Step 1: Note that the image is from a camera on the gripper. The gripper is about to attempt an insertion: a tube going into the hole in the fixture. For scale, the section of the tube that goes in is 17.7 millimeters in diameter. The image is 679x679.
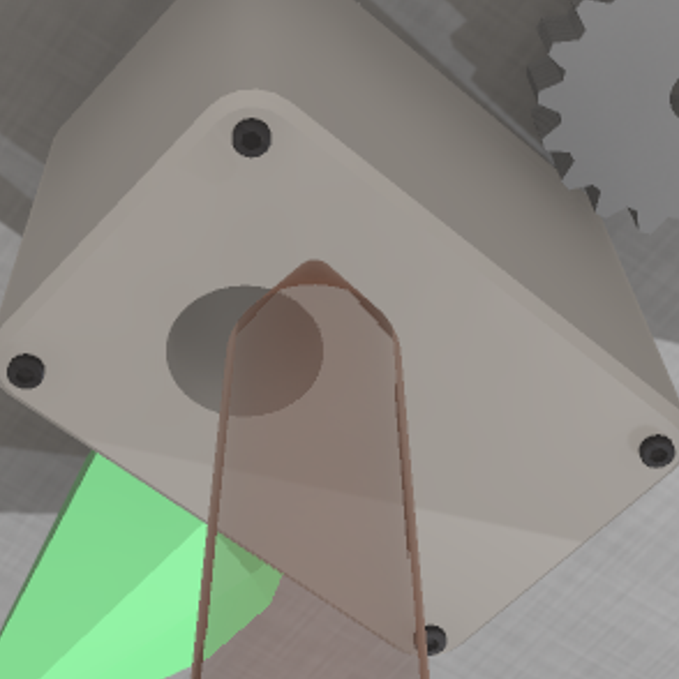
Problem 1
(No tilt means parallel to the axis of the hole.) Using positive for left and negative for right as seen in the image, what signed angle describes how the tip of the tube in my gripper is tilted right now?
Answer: -2°

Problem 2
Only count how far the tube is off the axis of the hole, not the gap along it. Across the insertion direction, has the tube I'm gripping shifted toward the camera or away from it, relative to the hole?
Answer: It has shifted toward the camera.

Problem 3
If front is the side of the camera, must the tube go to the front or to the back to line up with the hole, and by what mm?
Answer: To the back, 15.2 mm.

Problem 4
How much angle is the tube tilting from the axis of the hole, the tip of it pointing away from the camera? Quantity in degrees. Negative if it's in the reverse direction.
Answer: 1

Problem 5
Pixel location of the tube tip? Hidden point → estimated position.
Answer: (314, 276)

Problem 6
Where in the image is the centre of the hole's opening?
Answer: (244, 352)

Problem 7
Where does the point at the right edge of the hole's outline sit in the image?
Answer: (323, 351)

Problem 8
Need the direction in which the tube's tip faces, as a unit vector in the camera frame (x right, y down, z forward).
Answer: [0.00, -0.40, 0.91]

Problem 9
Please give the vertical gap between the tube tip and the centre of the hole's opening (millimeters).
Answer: 7.5

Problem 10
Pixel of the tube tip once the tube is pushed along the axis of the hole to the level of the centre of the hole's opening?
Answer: (312, 242)
